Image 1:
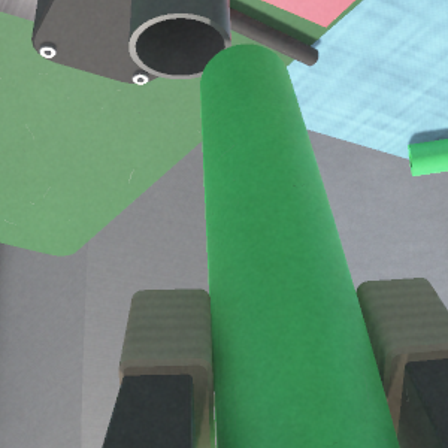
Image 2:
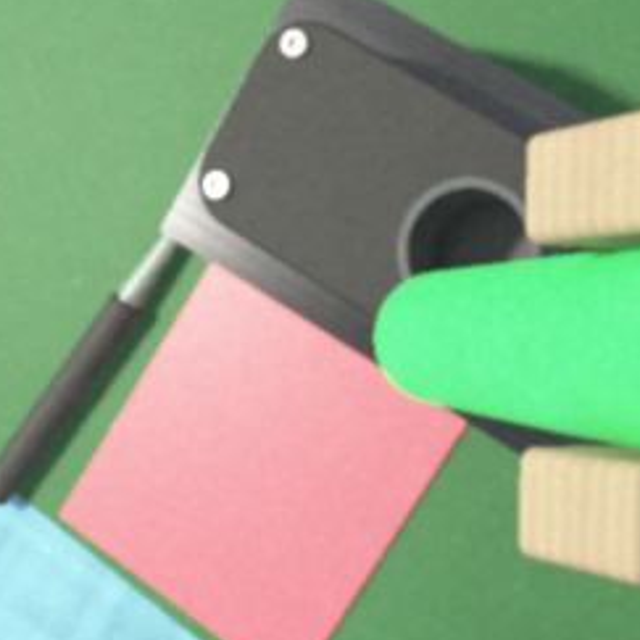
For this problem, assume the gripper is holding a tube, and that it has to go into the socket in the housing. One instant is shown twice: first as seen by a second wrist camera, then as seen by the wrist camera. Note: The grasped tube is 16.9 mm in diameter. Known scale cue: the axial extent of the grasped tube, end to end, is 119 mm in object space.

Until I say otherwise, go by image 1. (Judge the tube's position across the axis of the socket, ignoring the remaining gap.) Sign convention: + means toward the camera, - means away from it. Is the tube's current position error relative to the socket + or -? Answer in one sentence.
The error is -.
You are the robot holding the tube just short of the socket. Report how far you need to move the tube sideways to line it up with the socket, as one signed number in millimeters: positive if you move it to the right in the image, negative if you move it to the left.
-12.0 mm
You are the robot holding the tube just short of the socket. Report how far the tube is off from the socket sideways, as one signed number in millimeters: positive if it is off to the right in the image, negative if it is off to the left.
+12.0 mm
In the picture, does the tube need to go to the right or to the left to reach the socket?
It needs to go to the left.
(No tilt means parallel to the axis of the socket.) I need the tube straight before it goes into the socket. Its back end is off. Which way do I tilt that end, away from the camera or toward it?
Away from the camera.
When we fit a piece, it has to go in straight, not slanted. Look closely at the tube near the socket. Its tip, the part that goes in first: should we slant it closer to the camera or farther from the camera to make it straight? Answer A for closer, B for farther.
A
